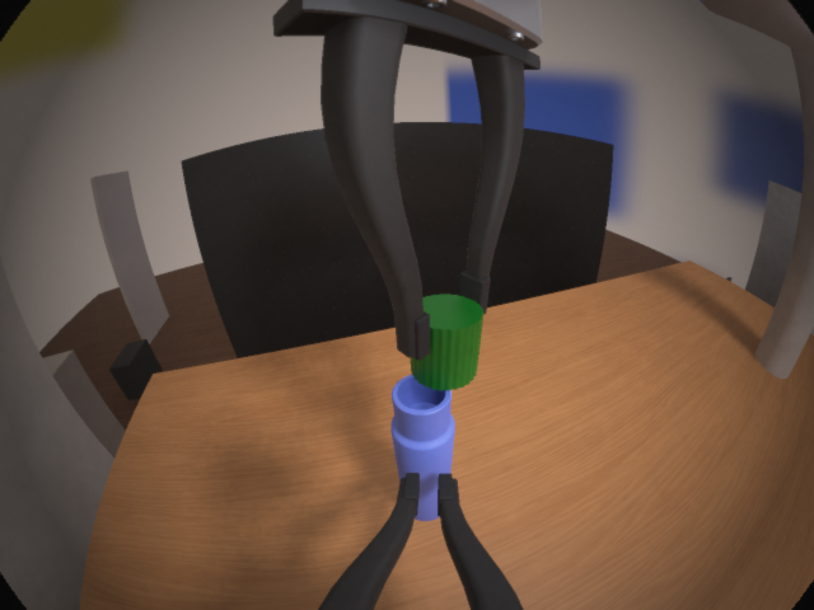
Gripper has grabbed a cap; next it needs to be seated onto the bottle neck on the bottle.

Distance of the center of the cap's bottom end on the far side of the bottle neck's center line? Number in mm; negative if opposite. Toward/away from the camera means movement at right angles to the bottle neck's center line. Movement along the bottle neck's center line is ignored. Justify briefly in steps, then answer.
Lower end at [443, 368], bottle neck at [421, 391]
Gap along the axis ≈ 0.6 mm
Pushed straight on, it lands at [443, 369]
Its miss has a component of 22.3 px away from the camera
Scale that way ≈ 1.71 px/mm
Offset = 22.3 / 1.71 = 13.0 mm
=> 13.0
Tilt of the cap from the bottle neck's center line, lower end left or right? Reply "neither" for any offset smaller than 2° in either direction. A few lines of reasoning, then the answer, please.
Lower end at [443, 368]
20 mm back along its center line: [445, 326]
If it were straight, that would be at [444, 327]
The difference has a component of 1.3 px right
At about 2.67 px/mm, that's 1.3 / 2.67 = 0.5 mm
Its top leans asin(0.5 / 20) = 1° that way, so its lower end points left
=> neither
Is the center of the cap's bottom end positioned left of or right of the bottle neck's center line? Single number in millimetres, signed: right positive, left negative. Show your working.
Lower end at [443, 368], bottle neck at [421, 391]
Gap along the axis ≈ 0.6 mm
Pushed straight on, it lands at [443, 369]
Its miss has a component of 22.5 px right
Scale that way ≈ 2.53 px/mm
Offset = 22.5 / 2.53 = 8.9 mm
=> 8.9
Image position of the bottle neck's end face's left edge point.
[393, 391]
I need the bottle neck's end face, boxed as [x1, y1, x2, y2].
[393, 373, 450, 413]
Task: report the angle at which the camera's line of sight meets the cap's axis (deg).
51
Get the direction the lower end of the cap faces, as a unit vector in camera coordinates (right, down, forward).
[0.03, 0.88, 0.47]
